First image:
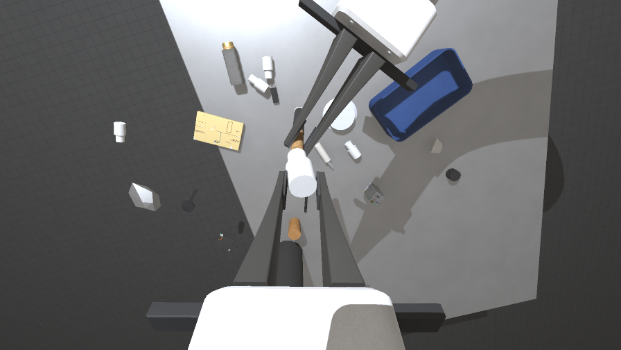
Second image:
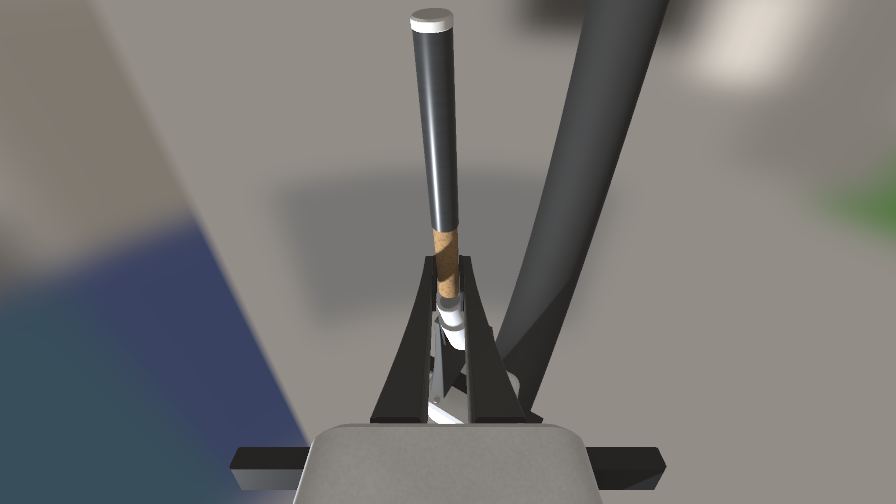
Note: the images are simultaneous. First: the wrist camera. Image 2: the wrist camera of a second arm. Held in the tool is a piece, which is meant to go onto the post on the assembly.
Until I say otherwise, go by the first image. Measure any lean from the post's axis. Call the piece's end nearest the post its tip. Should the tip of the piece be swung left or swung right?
It should be swung right.
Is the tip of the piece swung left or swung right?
It's swung left.
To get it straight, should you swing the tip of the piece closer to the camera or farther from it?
farther
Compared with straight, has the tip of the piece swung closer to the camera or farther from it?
closer
